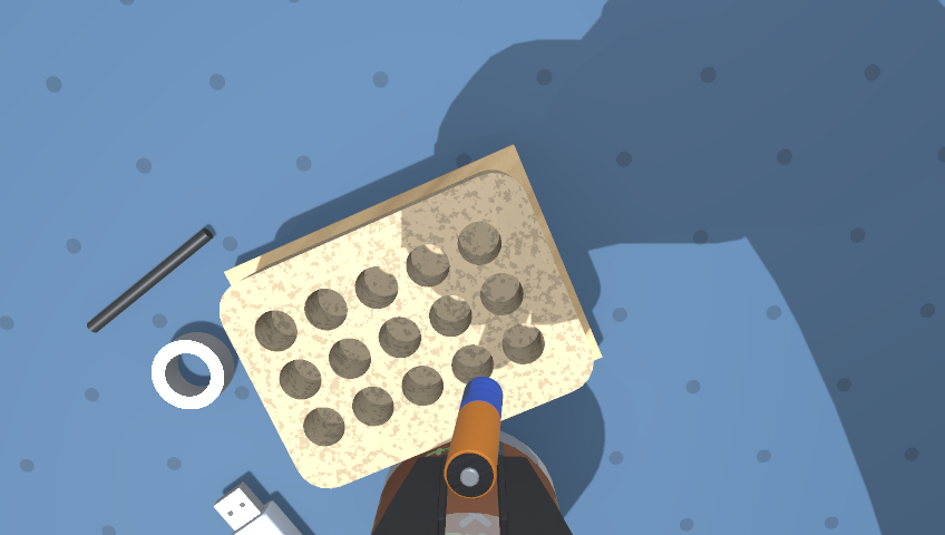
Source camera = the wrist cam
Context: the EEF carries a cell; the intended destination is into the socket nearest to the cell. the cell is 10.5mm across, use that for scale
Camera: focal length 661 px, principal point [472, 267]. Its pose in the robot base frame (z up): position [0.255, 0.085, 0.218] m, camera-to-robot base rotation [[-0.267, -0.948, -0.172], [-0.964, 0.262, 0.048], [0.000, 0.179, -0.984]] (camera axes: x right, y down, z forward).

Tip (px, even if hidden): [483, 394]
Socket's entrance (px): [472, 365]
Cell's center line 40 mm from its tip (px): [471, 466]
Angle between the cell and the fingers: 11°
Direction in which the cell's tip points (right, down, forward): [0.08, -0.18, 0.98]
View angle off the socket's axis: 19°
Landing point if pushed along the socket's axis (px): [482, 373]
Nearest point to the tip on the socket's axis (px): [472, 385]
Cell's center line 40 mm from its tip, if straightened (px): [486, 466]
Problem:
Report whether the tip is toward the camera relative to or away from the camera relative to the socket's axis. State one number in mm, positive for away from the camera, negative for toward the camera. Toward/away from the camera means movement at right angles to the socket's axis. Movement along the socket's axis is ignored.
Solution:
2.7
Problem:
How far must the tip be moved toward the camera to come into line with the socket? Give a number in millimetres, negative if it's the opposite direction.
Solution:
2.7
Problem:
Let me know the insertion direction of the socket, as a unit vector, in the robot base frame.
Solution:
[0.00, 0.00, -1.00]
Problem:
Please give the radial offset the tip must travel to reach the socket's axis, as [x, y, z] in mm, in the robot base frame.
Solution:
[3.3, 1.9, 0.0]
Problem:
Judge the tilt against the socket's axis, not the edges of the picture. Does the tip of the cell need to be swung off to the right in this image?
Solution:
No.
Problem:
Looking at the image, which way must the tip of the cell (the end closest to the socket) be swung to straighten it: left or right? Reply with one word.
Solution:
left
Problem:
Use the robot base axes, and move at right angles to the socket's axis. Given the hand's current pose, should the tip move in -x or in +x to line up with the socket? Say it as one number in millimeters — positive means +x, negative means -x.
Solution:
3.3
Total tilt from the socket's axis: 4°
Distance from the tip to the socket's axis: 3.8 mm
